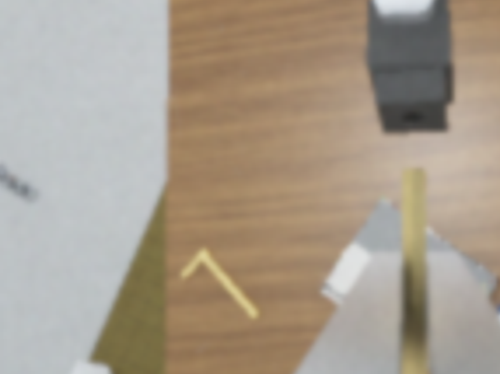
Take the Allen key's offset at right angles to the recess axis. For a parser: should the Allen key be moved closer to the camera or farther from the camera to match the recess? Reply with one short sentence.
It should be moved farther from the camera.
